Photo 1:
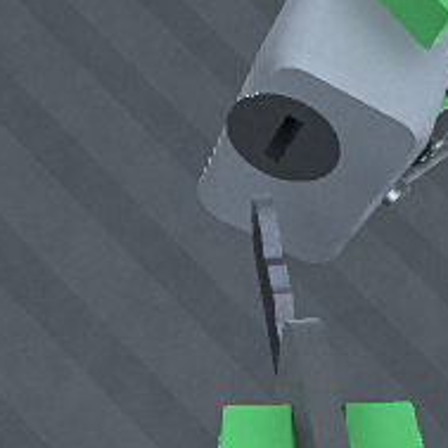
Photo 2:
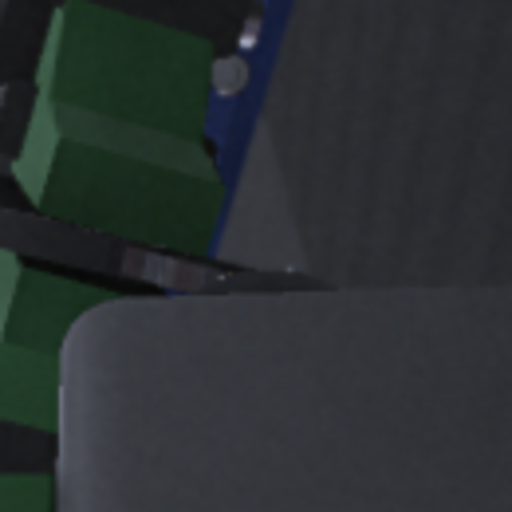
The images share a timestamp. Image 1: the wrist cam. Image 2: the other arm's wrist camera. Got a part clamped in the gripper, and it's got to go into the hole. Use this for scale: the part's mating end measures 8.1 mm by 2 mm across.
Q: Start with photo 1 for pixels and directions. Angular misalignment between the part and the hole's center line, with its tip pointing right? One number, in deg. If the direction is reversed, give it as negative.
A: -24

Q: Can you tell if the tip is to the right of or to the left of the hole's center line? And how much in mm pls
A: Right, 0.4 mm

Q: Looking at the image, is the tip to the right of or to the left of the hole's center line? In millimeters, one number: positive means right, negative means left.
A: 0.4

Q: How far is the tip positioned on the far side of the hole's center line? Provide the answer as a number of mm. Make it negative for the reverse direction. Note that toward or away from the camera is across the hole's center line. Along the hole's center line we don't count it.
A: -2.1

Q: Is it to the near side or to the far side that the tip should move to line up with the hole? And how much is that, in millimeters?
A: Far side, 2.1 mm

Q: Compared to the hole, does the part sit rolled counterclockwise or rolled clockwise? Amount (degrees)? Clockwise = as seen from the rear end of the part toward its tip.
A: Counterclockwise, 18°

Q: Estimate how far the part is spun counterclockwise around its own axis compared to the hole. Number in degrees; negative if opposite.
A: 18

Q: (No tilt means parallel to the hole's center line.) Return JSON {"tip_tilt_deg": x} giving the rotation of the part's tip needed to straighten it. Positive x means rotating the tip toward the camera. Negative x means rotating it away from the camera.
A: {"tip_tilt_deg": 10}

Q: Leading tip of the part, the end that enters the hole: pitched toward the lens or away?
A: Away
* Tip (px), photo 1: (260, 201)
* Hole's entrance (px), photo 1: (283, 139)
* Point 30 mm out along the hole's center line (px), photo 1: (196, 341)
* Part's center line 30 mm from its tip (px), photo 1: (301, 425)
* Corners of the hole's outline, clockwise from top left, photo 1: (287, 113), (304, 122), (278, 162), (262, 154)
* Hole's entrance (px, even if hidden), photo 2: (264, 368)
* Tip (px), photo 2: (220, 286)
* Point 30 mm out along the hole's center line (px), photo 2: (237, 164)
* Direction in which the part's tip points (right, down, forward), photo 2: [0.23, 0.18, -0.96]
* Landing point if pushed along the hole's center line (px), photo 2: (229, 372)
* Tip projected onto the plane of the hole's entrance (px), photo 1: (291, 129)
